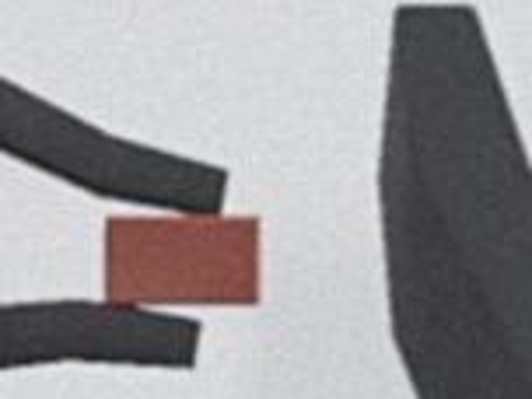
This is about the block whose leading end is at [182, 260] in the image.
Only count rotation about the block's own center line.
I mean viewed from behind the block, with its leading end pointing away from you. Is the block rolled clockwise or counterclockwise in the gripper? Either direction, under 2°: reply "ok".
Clockwise
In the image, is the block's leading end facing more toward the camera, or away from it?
Toward
